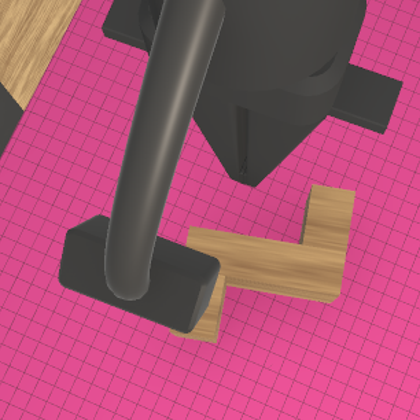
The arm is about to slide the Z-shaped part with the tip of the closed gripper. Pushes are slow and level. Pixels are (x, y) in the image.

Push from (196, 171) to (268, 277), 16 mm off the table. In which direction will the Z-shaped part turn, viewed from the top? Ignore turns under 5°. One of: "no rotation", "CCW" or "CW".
CCW
